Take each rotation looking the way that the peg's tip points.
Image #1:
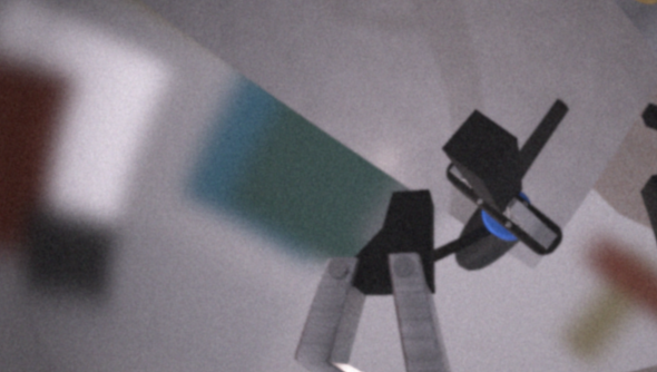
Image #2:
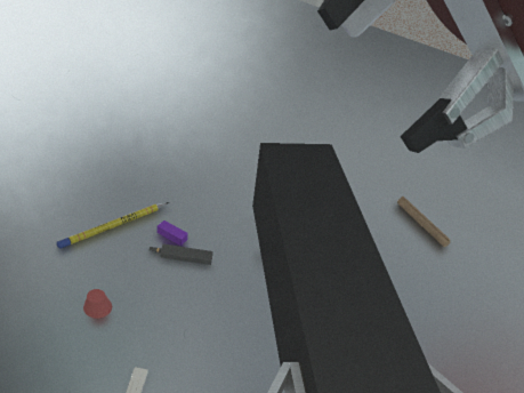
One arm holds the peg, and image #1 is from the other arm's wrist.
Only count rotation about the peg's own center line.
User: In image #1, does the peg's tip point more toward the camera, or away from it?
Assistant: Toward
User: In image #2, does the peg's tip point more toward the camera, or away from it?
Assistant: Away
